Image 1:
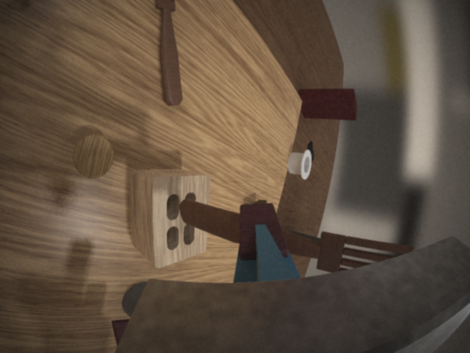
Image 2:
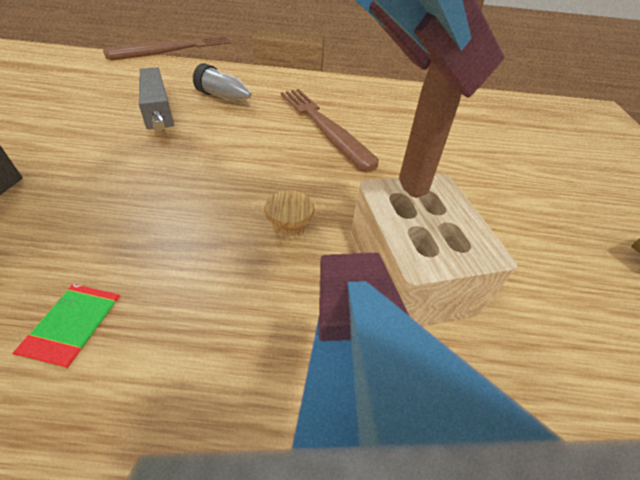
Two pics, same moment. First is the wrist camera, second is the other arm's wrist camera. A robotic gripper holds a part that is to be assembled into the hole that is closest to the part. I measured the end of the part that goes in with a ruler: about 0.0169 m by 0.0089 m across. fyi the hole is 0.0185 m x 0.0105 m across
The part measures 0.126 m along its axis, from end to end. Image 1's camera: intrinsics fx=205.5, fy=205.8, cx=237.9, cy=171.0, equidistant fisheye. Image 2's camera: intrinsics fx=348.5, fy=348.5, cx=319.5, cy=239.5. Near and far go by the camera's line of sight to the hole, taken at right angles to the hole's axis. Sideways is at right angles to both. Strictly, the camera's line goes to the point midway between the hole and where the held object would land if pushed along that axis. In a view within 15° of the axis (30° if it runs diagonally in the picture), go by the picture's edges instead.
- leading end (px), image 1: (182, 210)
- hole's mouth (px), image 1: (173, 207)
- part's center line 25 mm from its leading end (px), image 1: (209, 219)
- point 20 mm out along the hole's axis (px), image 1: (191, 215)
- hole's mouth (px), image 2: (402, 205)
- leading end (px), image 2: (411, 191)
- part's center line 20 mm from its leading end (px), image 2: (423, 152)
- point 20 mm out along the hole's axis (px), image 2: (414, 170)
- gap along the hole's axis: 8 mm
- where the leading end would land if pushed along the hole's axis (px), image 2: (407, 204)
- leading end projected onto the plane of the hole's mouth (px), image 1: (175, 206)

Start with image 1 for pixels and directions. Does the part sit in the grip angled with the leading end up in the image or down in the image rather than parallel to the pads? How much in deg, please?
down, 3 degrees

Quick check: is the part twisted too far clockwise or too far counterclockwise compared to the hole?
counterclockwise

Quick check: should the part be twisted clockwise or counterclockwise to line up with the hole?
clockwise

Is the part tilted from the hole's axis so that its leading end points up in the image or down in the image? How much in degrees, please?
down, 2 degrees

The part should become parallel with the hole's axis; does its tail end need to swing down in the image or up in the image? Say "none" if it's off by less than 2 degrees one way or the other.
down

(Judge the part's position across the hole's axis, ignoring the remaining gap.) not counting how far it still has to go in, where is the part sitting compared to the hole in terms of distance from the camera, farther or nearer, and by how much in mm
farther, 2 mm

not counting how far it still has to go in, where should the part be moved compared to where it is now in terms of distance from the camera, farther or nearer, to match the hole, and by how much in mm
nearer, 2 mm

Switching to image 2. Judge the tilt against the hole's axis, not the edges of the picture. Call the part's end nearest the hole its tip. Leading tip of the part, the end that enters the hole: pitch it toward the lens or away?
Away

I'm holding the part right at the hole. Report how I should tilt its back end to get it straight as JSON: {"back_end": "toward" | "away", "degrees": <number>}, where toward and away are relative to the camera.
{"back_end": "toward", "degrees": 2}
